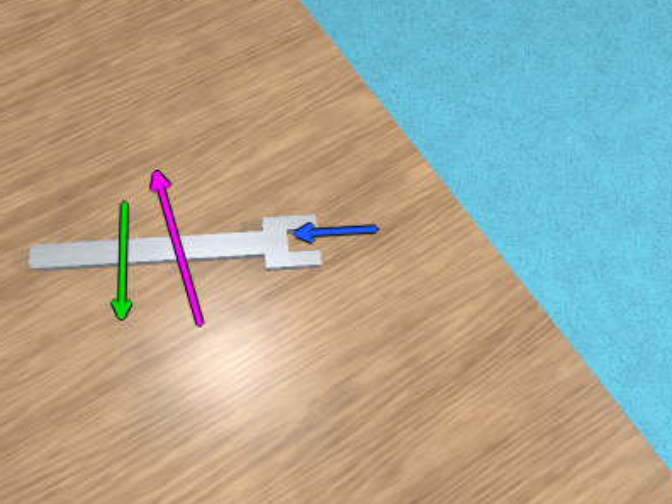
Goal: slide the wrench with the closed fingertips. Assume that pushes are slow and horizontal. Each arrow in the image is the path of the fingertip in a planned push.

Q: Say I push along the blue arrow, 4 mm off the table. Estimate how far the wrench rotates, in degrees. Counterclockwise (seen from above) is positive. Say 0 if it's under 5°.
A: 0
